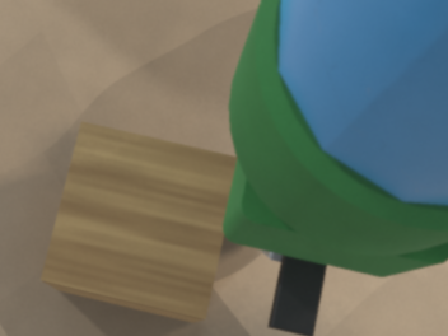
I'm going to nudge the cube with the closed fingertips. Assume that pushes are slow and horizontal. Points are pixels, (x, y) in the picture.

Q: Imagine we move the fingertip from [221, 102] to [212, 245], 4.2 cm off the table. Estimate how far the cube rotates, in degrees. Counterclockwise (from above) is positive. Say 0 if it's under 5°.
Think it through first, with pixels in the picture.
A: In the picture, it goes mostly down.
The center of mass is at [141, 230]. Projected to the push's height, it's at [141, 223].
The push's line passes right of the center of mass.
Pushing down, right of the center of mass, turns it clockwise.
Answer: -47
